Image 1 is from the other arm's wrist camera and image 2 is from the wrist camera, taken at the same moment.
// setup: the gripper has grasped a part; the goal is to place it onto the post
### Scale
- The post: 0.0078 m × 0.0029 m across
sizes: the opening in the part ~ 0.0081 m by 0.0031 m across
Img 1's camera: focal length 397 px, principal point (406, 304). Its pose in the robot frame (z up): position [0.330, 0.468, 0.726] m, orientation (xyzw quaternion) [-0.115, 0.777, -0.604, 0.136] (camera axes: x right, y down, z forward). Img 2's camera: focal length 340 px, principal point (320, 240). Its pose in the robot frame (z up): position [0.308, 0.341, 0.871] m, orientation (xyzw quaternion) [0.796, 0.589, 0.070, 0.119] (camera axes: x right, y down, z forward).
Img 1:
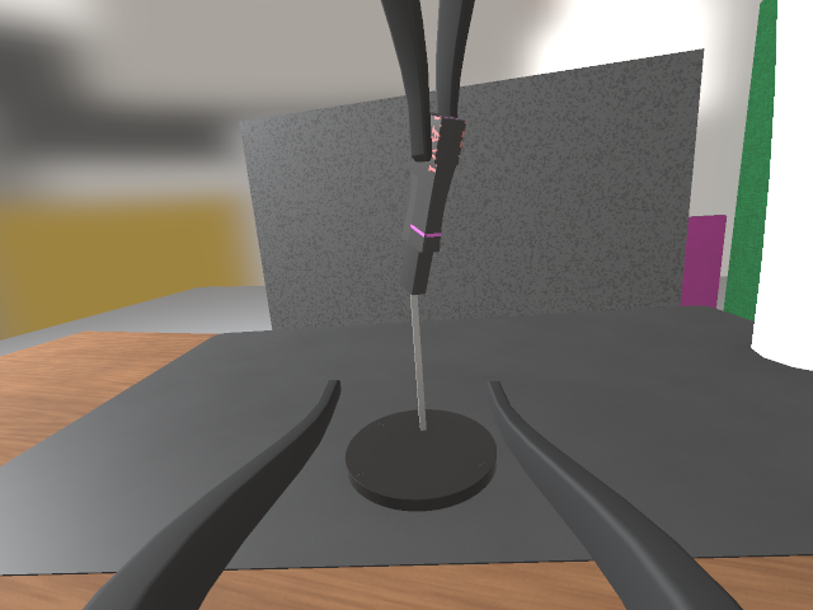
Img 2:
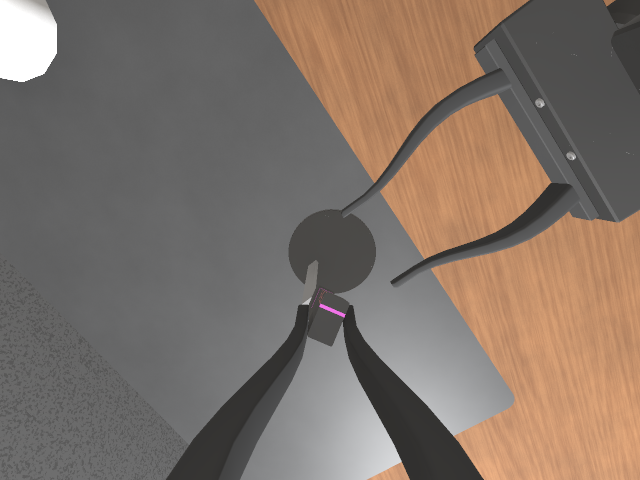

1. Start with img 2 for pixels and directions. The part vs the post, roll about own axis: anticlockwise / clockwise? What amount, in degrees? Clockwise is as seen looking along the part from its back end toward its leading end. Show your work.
Across its leading end, its midline runs from (313, 309) to (321, 290)
Matched to the post, that would run from (309, 306) to (325, 293)
So it's rolled about 26° anticlockwise
Answer: Anticlockwise, 26 degrees

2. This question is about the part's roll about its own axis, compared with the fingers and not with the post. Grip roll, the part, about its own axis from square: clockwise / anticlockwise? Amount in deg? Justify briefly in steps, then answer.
Across its leading end, its midline runs from (313, 309) to (321, 290)
Square in the fingers, that would run from (317, 310) to (317, 289)
So it's rolled about 23° clockwise
Answer: Clockwise, 23 degrees

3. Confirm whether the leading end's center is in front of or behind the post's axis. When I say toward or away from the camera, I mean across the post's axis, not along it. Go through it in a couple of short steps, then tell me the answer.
Img 2: leading end at (317, 299), post at (307, 302)
Img 1: leading end at (412, 288), post at (413, 294)
Let g be the gap along the axis, d the offset away from img 2's camera, and s the offset to the right in img 2
s ≈ 5.2 mm
In img 2 it looks -2.2 mm out along the axis: 0.44 g + 0.9 d - 0.03 s = -2.2
In img 1 it looks 2.5 mm out along the axis: 0.98 g + 0.14 d - 0.15 s = 2.5
Solving: g = 3.9 mm, d = -4.2 mm
Answer: In front

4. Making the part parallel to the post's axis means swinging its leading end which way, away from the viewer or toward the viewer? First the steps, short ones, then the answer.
Leading end at (317, 299)
50 mm back along its center line: (324, 312)
If it were straight, that would be at (312, 350)
The difference has a component of 35.5 px toward the viewer
At about 2.06 px/mm, that's 35.5 / 2.06 = 17.2 mm
Its back end leans asin(17.2 / 50) = 20° that way, so its leading end points away from the viewer
Answer: Toward
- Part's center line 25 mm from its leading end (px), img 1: (421, 233)
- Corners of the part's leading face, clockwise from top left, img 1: (399, 283), (412, 281), (426, 294), (411, 296)
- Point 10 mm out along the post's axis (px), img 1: (412, 272)
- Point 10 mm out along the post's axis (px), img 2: (306, 310)
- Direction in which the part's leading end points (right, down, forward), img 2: [-0.07, 0.07, 1.00]
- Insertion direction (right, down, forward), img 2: [0.03, -0.27, 0.96]
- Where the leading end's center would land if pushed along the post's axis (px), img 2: (317, 296)
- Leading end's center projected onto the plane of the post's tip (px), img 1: (412, 297)

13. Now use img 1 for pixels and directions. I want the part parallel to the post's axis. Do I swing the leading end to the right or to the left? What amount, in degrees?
Right, 12 degrees
